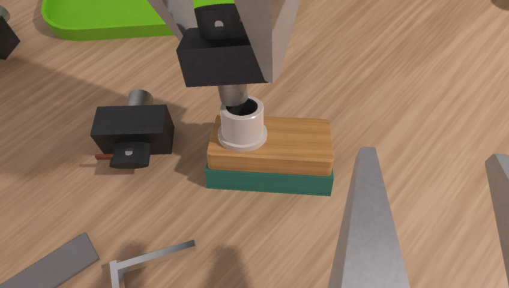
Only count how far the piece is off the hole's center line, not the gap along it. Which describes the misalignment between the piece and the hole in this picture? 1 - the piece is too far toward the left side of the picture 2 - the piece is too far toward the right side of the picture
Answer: 1
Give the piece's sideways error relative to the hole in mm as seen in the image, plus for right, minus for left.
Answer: -3.5 mm
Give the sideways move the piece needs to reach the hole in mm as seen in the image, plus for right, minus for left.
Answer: +3.5 mm
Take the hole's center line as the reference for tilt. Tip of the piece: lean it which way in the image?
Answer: Left
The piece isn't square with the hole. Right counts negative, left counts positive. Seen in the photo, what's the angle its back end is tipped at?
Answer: 7°
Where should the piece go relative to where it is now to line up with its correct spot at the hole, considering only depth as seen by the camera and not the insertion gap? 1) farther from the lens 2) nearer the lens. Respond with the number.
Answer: 2
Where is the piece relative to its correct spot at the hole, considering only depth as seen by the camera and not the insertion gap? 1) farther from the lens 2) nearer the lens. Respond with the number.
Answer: 1
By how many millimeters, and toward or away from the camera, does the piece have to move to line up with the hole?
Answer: 3.3 mm toward the camera.
